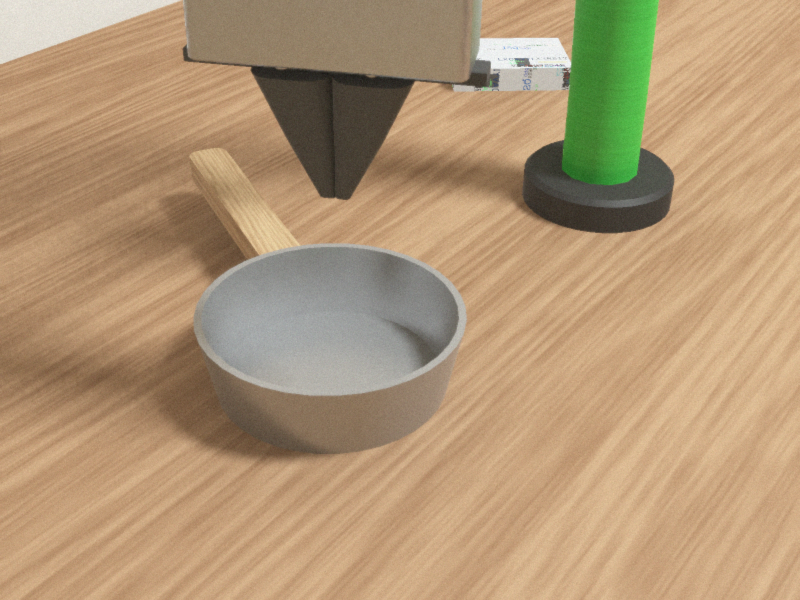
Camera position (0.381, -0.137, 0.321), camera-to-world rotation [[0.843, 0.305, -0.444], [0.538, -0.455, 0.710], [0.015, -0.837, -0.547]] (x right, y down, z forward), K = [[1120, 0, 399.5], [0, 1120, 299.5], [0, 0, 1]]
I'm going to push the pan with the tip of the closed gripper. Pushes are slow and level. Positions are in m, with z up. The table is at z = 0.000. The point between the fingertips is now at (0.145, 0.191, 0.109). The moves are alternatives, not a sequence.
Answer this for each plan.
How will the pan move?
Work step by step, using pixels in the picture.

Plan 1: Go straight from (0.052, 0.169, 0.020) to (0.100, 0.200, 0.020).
Center of mass: (321, 340)
Path: (153, 326) to (274, 326)
Looking along the push, its line passes 0.001 m left of the center of mass.
That leaves almost no lever to turn it.
Answer: It slides along with almost no turn.

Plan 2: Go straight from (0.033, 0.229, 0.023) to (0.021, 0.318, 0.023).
Center of mass: (321, 340)
Path: (205, 255) to (290, 184)
Looking along the push, its line passes 0.083 m left of the center of mass.
Pushing on the left turns it clockwise.
Answer: It slides, and turns clockwise by about 25° (seen from above).
